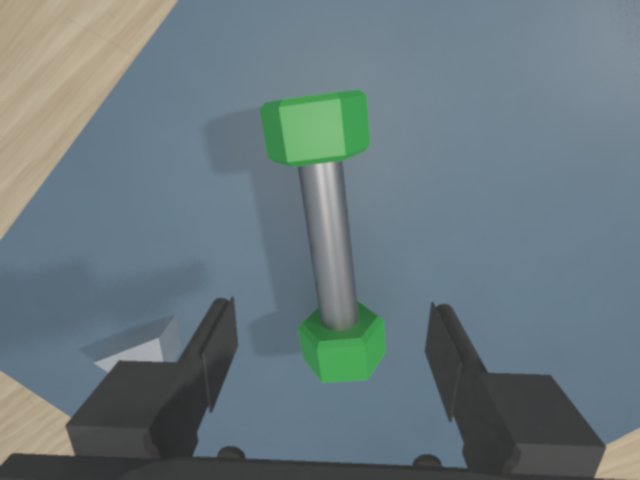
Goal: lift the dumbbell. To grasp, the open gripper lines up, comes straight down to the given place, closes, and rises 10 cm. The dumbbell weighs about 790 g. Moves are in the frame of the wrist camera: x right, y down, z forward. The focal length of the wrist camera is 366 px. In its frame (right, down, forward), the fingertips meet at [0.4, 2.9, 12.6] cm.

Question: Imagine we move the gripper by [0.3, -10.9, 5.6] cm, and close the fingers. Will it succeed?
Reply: No

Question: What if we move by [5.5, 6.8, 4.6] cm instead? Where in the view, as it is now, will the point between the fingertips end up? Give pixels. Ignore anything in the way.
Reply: [444, 445]

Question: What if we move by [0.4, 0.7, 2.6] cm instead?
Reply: [339, 328]

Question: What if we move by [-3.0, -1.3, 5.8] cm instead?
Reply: [267, 272]

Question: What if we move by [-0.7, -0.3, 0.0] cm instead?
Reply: [311, 316]

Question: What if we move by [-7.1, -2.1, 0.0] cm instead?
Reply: [124, 264]

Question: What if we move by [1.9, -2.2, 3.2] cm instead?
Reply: [373, 255]

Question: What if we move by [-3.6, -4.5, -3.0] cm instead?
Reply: [199, 180]

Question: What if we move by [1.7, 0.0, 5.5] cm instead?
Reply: [361, 298]
